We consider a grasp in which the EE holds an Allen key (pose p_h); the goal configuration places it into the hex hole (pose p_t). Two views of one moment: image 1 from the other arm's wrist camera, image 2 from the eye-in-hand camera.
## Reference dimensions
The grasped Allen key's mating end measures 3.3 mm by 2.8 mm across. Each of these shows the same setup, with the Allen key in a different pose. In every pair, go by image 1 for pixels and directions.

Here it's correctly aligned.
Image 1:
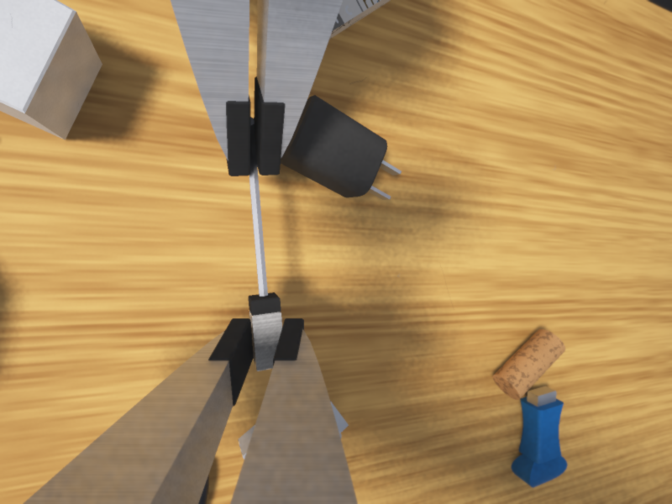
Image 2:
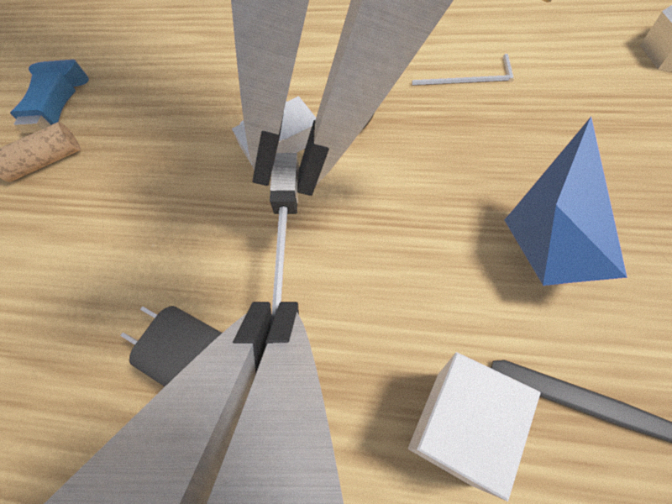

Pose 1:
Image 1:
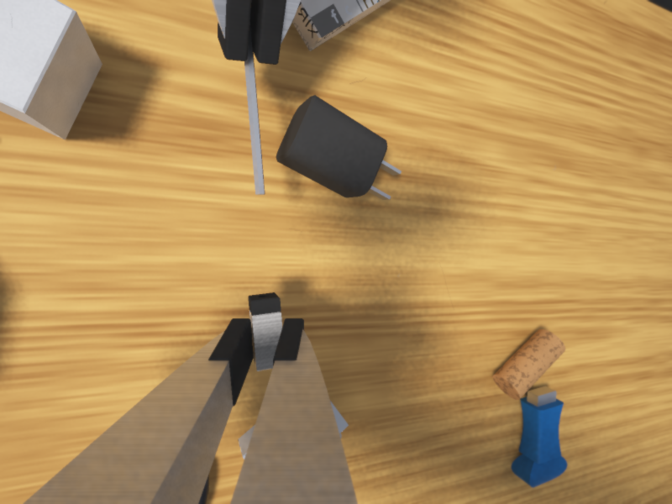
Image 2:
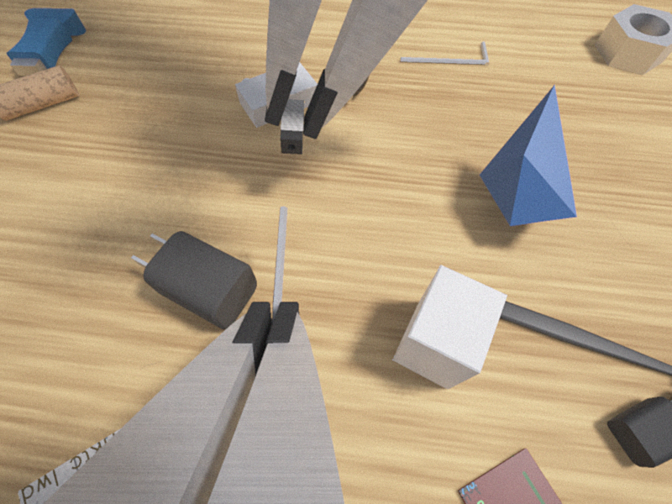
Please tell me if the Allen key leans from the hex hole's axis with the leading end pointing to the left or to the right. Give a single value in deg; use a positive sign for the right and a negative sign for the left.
0.1
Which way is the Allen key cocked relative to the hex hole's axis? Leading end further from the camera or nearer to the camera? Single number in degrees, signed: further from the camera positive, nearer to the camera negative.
-0.4
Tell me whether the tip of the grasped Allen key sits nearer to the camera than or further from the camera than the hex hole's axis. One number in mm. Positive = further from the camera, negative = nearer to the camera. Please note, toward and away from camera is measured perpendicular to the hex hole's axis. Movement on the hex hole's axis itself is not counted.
-3.4
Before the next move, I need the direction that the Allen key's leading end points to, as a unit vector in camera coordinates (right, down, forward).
[0.07, 0.99, 0.09]

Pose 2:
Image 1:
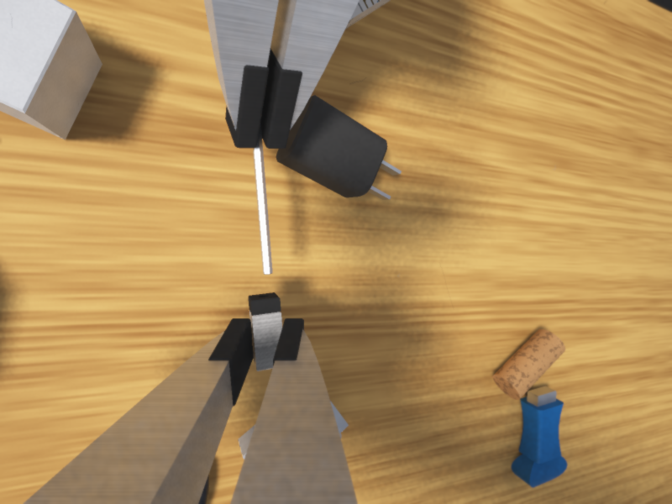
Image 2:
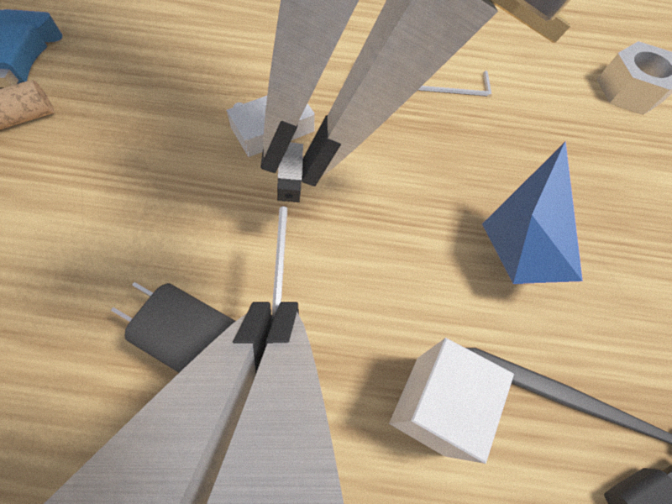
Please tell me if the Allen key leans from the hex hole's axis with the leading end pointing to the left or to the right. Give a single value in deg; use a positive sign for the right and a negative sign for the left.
-0.1
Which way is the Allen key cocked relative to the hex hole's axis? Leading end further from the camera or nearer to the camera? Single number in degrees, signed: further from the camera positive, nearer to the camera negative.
1.6
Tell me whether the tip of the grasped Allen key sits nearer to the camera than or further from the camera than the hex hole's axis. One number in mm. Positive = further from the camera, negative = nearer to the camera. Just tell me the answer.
-3.2
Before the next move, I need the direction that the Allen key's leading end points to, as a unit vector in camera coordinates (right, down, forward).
[0.06, 0.99, 0.12]

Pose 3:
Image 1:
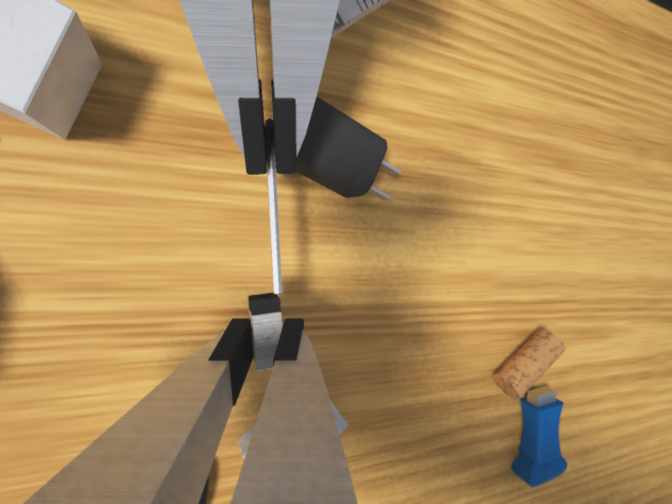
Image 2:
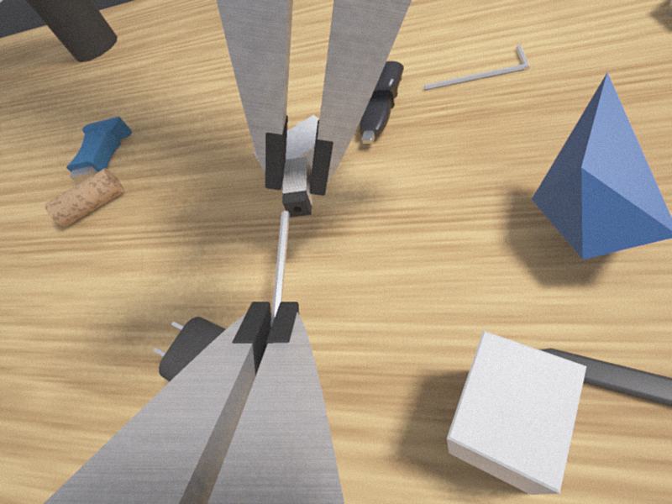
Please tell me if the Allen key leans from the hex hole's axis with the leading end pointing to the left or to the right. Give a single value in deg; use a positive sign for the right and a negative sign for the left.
-1.6
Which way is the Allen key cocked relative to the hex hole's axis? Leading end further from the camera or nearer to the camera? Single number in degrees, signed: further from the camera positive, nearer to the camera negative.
-1.8
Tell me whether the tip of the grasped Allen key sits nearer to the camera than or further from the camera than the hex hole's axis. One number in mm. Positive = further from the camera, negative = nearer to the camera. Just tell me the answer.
1.6
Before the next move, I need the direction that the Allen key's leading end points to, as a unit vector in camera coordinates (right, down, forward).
[0.04, 1.00, 0.06]
